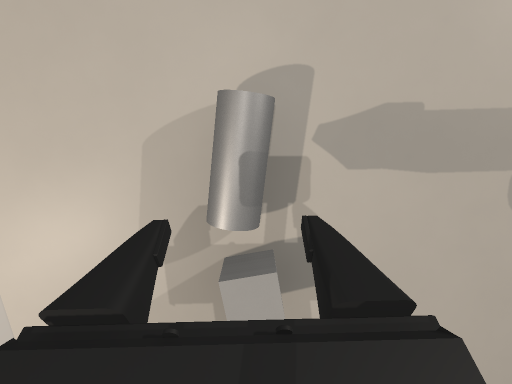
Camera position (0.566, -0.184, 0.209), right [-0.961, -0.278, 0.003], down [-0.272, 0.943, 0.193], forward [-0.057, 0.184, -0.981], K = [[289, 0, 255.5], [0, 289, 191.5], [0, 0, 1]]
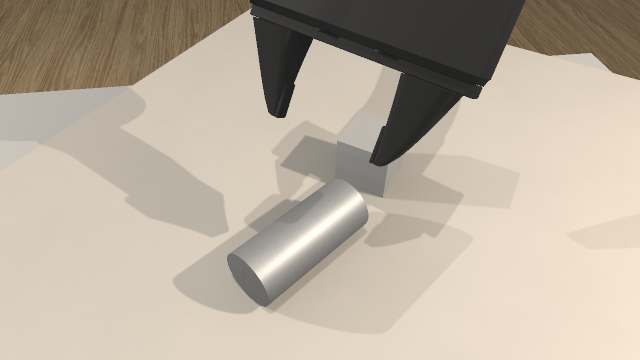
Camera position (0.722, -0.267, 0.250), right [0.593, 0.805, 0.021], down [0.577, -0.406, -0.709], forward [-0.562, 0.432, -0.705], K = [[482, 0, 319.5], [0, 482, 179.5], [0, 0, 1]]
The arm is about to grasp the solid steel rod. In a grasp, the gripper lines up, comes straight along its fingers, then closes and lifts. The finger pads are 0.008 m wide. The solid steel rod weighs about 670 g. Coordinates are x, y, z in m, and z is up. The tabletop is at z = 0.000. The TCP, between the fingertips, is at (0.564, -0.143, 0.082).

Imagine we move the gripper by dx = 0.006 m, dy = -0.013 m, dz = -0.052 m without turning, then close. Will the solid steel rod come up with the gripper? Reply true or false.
false

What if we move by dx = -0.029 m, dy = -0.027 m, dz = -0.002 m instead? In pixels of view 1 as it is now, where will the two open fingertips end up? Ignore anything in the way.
(246, 184) and (379, 180)

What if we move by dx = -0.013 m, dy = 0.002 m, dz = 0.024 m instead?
(185, 258) and (342, 254)
